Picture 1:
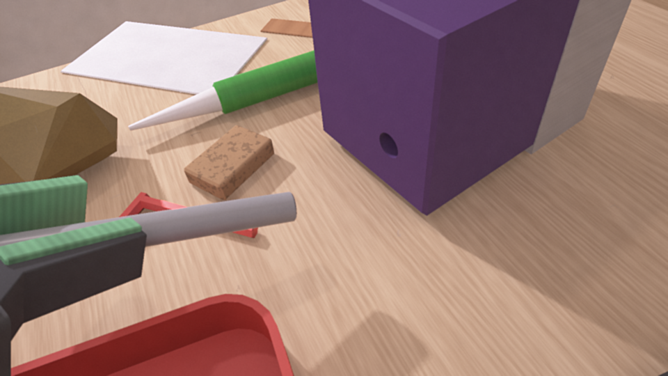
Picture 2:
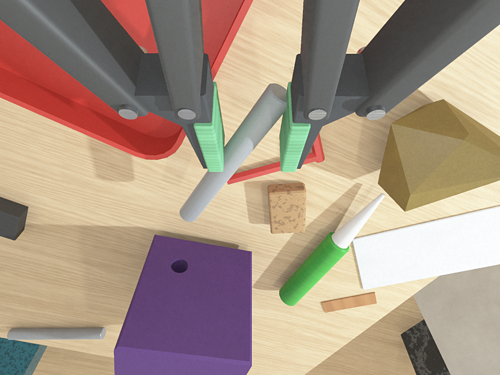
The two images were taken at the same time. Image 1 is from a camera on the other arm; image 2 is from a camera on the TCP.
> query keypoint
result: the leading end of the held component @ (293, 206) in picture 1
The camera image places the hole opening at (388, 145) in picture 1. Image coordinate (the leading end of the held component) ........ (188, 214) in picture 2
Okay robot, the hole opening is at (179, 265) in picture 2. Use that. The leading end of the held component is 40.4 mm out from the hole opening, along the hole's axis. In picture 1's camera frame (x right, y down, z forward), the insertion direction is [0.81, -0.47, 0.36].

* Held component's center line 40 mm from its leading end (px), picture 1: (160, 227)
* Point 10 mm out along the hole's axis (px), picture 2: (181, 254)
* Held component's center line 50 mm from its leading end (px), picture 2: (233, 154)
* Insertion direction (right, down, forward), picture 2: [-0.26, 0.77, 0.58]
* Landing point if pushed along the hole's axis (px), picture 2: (179, 262)
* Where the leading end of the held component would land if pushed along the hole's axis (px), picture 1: (389, 150)
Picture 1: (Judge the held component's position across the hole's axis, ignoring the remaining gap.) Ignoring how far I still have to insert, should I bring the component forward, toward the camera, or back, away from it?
I should bring it forward.
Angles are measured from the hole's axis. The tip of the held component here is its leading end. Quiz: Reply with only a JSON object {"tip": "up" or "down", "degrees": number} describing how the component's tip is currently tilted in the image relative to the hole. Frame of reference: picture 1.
{"tip": "down", "degrees": 20.2}
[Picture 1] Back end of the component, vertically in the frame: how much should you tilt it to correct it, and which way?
20.2°, down
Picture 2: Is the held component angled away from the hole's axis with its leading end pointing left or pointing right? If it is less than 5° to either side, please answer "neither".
Left
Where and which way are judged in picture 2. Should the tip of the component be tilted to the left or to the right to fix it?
The tip should be tilted to the right.
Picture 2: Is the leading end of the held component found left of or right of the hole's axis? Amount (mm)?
Left, 0.5 mm
